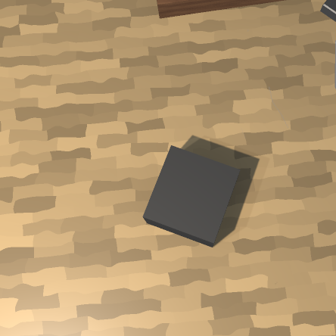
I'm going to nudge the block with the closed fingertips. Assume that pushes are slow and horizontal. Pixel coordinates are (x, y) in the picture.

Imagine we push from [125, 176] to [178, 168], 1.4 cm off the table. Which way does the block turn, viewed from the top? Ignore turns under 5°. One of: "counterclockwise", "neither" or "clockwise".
clockwise
